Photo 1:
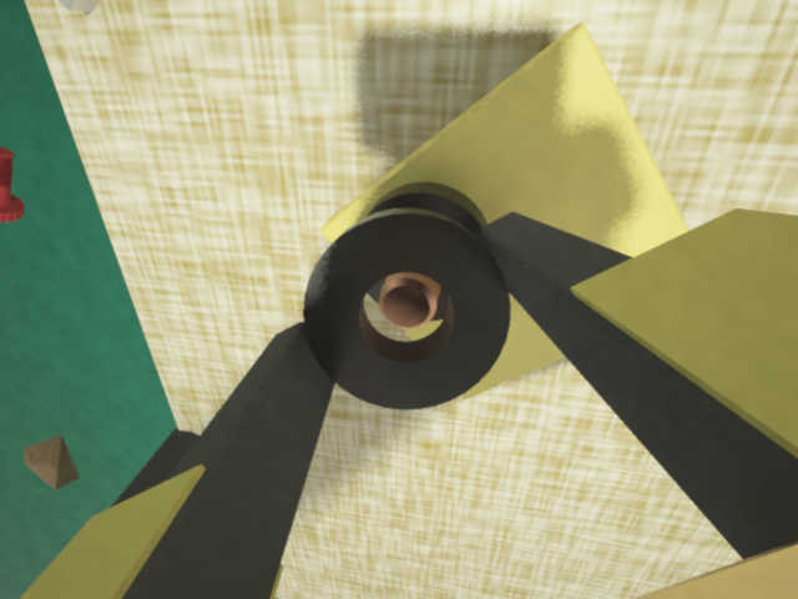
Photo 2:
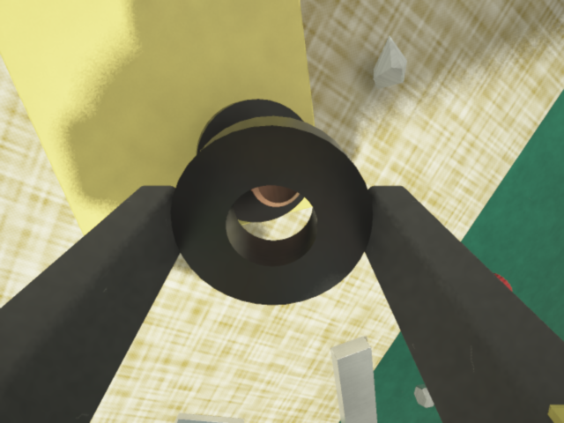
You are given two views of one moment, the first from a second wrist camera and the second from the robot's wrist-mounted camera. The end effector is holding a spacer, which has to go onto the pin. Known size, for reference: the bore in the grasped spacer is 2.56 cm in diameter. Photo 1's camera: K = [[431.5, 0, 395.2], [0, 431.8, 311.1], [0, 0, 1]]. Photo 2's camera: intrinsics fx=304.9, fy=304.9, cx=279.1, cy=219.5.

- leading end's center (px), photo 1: (405, 302)
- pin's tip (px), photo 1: (406, 306)
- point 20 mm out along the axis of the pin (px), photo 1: (395, 341)
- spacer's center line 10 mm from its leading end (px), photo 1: (406, 312)
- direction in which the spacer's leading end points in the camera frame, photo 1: [0.01, -0.32, 0.95]
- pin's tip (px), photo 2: (279, 181)
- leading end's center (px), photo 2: (273, 206)
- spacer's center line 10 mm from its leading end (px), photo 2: (272, 219)
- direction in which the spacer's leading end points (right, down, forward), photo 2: [0.00, -0.45, 0.89]
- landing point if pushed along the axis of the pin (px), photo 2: (266, 198)
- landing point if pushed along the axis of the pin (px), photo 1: (410, 287)
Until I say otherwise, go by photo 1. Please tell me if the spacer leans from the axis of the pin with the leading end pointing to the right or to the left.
left
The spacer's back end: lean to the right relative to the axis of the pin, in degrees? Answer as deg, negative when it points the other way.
+6
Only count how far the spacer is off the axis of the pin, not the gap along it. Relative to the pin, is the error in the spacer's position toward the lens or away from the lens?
Toward the lens
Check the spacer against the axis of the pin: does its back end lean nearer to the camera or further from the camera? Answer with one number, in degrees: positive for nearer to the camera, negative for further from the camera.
+15
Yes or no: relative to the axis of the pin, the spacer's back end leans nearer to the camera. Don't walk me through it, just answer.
yes
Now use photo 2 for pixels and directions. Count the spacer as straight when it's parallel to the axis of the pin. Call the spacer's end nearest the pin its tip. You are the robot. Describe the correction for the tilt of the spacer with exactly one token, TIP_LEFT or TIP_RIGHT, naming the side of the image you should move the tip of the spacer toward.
TIP_LEFT
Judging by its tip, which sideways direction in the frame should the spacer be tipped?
Left
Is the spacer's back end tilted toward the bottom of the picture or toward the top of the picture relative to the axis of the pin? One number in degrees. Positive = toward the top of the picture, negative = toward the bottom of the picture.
-7
